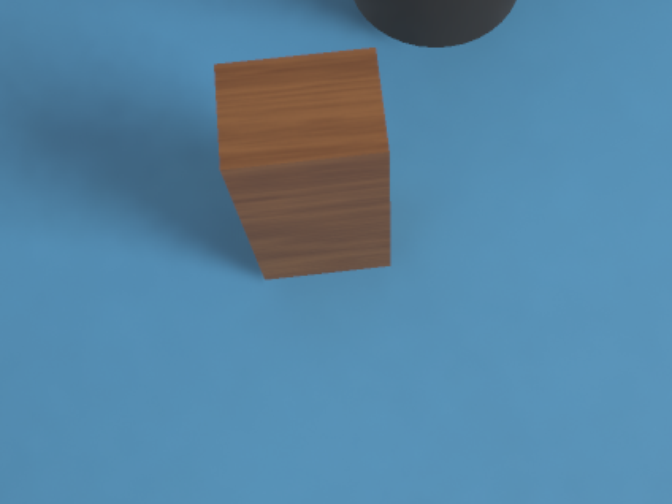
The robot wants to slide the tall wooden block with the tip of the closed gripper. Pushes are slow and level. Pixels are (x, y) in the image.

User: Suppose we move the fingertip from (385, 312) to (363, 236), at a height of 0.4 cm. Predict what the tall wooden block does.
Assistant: It slides, and turns counterclockwise by about 15° (seen from above).
